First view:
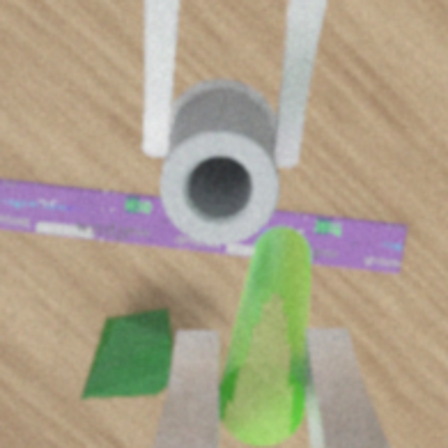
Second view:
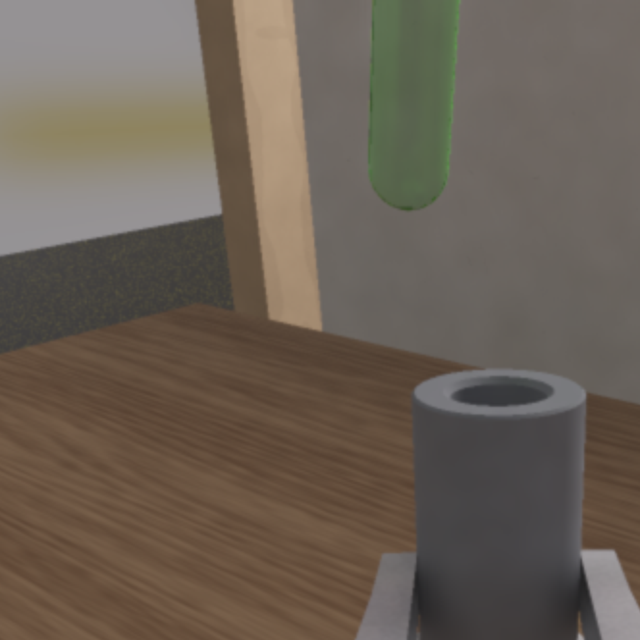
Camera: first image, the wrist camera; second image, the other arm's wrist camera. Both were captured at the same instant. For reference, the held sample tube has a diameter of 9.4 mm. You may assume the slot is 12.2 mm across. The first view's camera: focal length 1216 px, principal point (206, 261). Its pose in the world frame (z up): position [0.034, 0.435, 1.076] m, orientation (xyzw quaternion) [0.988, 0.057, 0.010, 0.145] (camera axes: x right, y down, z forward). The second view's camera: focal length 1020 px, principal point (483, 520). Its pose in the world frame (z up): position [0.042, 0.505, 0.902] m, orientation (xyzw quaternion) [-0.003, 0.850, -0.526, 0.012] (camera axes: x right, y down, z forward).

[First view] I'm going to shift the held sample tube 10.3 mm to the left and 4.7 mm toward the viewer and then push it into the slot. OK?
Not yet. Tilt the held sample tube's back end 4° to the right and 8° away from the viewer, pivoting on its leading end. Then make that move, and push it straight in.
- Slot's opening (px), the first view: (220, 188)
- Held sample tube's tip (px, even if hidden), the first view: (283, 249)
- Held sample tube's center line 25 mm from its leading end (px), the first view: (277, 285)
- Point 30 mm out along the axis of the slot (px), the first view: (219, 243)
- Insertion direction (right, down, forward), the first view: [0.01, -0.35, 0.94]
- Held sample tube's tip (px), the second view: (406, 208)
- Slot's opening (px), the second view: (498, 390)
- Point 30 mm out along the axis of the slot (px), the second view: (498, 132)
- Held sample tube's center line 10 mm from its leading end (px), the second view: (410, 119)
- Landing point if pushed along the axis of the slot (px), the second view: (412, 384)
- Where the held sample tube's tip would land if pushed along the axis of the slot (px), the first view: (277, 209)
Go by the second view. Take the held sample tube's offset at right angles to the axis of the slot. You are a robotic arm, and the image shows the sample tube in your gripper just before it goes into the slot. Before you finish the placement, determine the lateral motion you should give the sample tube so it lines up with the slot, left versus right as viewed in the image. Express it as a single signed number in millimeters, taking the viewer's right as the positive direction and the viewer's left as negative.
+10.8 mm
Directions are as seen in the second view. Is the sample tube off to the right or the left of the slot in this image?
The left
